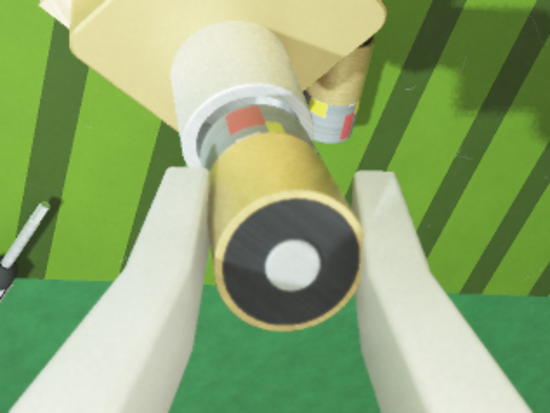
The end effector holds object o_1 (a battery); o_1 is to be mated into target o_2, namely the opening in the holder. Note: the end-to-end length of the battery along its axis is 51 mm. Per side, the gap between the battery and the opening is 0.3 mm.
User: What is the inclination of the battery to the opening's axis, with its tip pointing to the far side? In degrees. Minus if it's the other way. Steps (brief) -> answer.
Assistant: If it were straight, the battery would be seen about 41° from end-on
It's seen about 22° from end-on
Its rear end leans 41 - 22 = 19° to the near side, so its tip points to the far side
Final answer: 19
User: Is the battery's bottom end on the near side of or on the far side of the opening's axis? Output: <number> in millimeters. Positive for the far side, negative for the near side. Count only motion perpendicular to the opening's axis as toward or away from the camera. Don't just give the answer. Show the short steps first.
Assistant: Tip at x=256, y=157, opening at x=249, y=140
Gap along the axis ≈ 10.7 mm
Pushed straight in, it lands at x=248, y=128
Its miss has a component of 11.2 px to the near side
Scale that way ≈ 3.16 px/mm
Offset = 11.2 / 3.16 = 3.5 mm
Final answer: -3.5
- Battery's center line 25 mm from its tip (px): x=271, y=201
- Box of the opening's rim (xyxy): [195, 96, 301, 181]
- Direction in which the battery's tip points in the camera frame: [-0.19, -0.24, 0.95]
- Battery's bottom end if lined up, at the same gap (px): x=257, y=168
